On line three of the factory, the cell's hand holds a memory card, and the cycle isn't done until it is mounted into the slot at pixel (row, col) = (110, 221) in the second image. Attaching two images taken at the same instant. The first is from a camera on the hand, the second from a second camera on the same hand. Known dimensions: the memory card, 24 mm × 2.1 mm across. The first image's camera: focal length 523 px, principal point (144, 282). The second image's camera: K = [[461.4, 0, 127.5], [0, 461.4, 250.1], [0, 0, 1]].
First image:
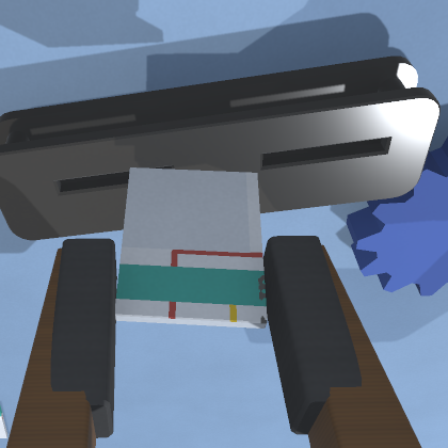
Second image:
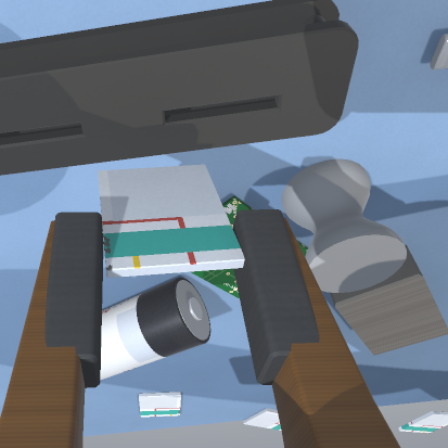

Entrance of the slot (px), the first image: (114, 180)
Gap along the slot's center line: 9.5 mm
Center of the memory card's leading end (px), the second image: (151, 171)
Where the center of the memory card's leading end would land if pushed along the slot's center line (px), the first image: (189, 144)
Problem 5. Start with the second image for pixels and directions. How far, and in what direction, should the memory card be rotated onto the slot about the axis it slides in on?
8.3 degrees counterclockwise
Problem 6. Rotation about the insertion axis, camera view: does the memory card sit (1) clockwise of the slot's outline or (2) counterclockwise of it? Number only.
1
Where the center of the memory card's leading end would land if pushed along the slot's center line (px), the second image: (149, 144)
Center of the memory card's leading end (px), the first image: (193, 173)
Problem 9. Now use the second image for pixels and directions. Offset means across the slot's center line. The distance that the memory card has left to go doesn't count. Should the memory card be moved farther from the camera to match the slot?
No
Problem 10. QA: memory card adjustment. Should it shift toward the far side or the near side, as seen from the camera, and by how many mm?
Near side, 5.4 mm
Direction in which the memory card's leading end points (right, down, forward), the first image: [0.06, -0.85, 0.53]
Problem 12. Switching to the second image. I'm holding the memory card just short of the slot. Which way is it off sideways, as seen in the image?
Left.
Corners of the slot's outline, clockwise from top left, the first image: (55, 182), (171, 167), (173, 179), (59, 193)
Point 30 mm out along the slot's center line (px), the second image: (245, 206)
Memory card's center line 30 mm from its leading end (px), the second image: (174, 261)
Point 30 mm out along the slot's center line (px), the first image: (110, 286)
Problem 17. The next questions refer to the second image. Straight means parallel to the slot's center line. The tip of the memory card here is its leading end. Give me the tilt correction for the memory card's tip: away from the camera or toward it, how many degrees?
Toward the camera, 7.8°
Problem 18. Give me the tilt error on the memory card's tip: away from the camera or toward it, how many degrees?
Away from the camera, 7.8°
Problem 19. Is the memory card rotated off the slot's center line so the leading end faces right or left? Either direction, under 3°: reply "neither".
Left
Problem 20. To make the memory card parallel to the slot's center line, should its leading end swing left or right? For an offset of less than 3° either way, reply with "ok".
Right
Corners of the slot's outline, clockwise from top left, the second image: (164, 112), (279, 96), (278, 109), (165, 124)
